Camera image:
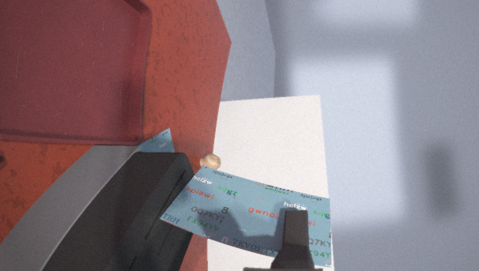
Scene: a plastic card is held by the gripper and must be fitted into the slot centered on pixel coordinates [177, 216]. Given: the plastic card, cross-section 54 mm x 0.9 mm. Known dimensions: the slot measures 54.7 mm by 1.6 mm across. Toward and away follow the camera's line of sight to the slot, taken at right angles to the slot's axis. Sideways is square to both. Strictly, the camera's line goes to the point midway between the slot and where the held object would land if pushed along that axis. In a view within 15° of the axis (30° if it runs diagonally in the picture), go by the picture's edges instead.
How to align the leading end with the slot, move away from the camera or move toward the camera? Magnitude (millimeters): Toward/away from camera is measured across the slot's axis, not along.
Toward, 3.7 mm
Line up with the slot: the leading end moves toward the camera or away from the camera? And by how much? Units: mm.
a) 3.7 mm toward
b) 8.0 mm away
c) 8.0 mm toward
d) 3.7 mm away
a
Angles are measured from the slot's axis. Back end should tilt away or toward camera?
toward
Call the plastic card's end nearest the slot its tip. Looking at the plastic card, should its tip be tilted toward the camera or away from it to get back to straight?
away
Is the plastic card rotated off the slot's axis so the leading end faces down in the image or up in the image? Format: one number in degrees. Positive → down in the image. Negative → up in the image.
-15.4
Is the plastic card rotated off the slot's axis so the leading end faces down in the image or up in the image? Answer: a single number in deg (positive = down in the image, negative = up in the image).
-15.4
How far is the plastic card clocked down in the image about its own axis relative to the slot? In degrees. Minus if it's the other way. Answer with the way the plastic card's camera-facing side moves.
-5.9
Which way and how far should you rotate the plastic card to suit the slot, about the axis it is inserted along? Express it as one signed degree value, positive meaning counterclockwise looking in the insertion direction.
+5.9°
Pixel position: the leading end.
[183, 188]
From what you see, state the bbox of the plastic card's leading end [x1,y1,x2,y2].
[161, 166, 201, 217]
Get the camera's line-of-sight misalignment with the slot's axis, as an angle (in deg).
57.5°
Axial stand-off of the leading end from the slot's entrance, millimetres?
2.0 mm
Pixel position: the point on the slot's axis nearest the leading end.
[180, 217]
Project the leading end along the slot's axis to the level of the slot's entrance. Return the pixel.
[180, 188]
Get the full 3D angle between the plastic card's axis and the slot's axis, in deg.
17.4°
